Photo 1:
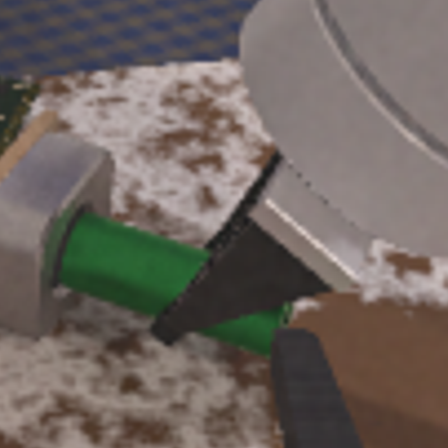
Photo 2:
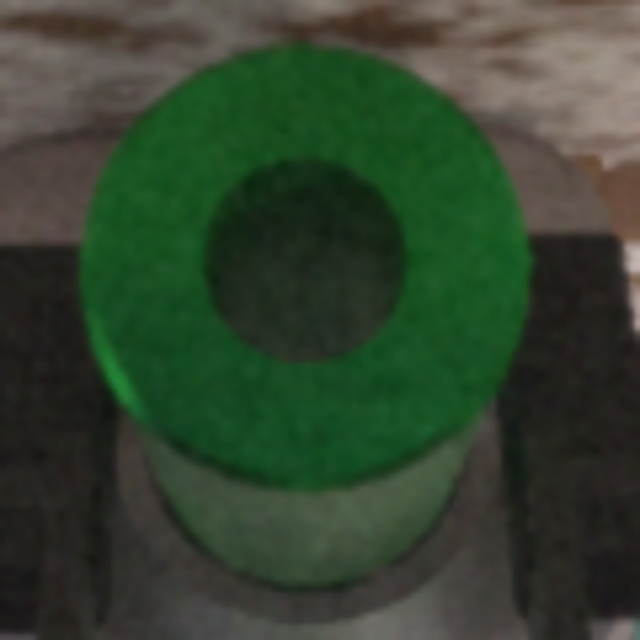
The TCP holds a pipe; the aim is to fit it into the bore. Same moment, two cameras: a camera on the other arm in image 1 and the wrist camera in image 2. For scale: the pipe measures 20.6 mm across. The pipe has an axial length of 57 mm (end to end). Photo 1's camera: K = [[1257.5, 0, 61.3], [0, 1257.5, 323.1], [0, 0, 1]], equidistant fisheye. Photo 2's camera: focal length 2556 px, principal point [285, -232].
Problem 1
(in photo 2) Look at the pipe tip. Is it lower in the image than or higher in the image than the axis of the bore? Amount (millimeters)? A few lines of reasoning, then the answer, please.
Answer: Tip at [308, 421], bore at [306, 414]
Gap along the axis ≈ 1.1 mm
Pushed straight in, it lands at [308, 423]
Its miss has a component of 8.8 px down in the image
Scale that way ≈ 15.37 px/mm
Offset = 8.8 / 15.37 = 0.6 mm
Answer: Lower, 0.6 mm
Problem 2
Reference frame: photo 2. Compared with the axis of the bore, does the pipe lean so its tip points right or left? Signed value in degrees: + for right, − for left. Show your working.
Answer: Tip at [308, 421]
50 mm back along its center line: [305, 284]
If it were straight, that would be at [305, 284]
The difference has a component of 0.0 px left
At about 20.84 px/mm, that's 0.0 / 20.84 = 0.0 mm
Its rear end leans asin(0.0 / 50) = 0° that way
Answer: 0
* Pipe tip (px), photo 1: [77, 250]
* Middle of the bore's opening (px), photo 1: [73, 250]
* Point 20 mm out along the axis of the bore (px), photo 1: [145, 274]
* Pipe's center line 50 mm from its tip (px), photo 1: [261, 312]
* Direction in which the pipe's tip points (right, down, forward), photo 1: [-0.91, -0.32, 0.28]
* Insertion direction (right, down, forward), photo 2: [0.01, 0.37, 0.93]
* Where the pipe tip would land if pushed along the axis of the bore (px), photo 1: [73, 248]
